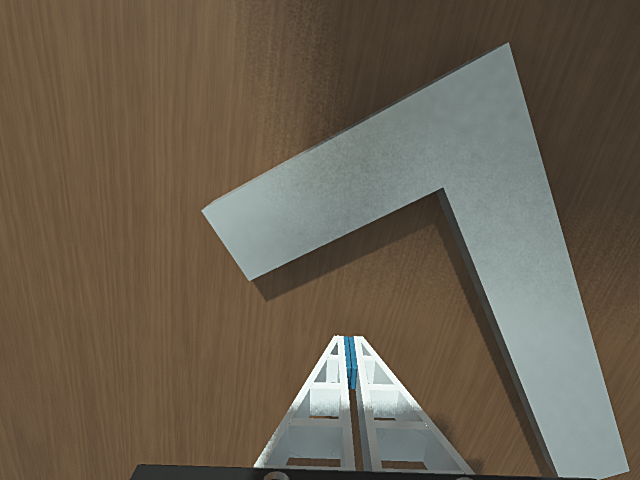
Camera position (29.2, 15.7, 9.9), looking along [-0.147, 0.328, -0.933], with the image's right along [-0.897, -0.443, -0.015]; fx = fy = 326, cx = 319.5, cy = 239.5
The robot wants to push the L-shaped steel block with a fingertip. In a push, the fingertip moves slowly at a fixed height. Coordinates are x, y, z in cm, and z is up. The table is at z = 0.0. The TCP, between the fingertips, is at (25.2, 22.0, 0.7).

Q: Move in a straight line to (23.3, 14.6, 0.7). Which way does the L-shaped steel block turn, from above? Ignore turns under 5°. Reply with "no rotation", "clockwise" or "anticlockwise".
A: clockwise

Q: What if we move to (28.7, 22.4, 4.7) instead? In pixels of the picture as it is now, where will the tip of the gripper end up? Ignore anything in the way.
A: (210, 420)
